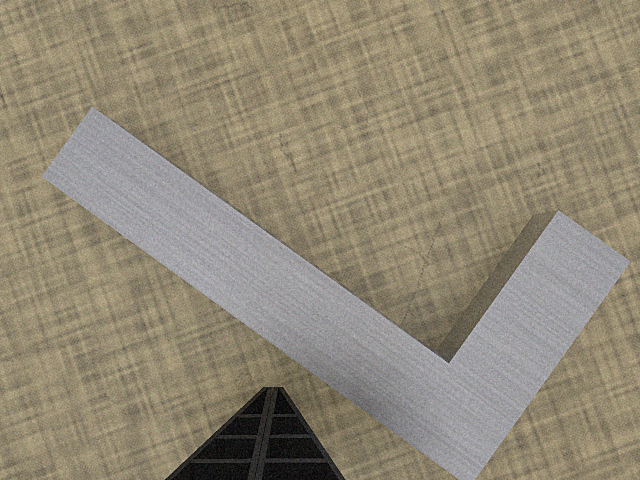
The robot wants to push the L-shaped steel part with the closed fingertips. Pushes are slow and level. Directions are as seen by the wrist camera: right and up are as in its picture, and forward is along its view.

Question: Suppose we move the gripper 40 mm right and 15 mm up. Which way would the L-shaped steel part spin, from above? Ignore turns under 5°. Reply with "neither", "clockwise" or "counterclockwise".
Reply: counterclockwise

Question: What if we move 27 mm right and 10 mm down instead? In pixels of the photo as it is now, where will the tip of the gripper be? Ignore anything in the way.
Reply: (359, 441)

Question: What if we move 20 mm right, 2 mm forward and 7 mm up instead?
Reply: (339, 383)
